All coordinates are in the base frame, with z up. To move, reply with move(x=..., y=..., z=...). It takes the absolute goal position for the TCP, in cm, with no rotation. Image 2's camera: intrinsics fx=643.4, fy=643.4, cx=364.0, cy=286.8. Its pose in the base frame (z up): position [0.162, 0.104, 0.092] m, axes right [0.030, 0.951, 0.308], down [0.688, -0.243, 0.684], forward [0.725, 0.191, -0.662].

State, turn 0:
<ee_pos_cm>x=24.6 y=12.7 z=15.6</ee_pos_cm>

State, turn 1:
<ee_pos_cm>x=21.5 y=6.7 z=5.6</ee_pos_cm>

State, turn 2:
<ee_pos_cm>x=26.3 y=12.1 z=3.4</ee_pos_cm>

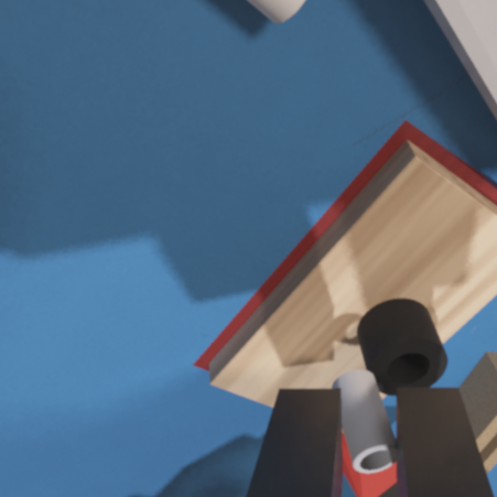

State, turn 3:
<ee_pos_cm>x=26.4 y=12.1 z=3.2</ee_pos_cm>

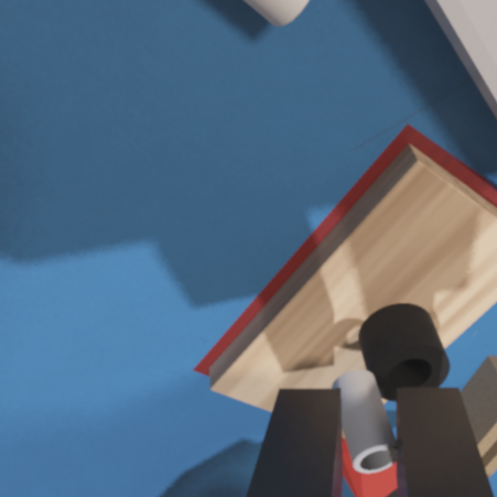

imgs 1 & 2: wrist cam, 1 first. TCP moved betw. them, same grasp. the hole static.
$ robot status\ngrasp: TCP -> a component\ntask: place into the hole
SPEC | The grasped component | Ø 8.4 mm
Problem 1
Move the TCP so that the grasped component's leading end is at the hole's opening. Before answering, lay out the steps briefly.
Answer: Now at x=26.4 y=12.1 z=3.2
Move by x=0.3 y=1.2 z=0.0
x: 26.4 + 0.3 = 26.7
y: 12.1 + 1.2 = 13.3
z: 3.2 + 0.0 = 3.2
So: move(x=26.7, y=13.3, z=3.2)
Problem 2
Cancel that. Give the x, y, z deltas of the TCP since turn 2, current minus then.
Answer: x=0.1 y=0.0 z=-0.2
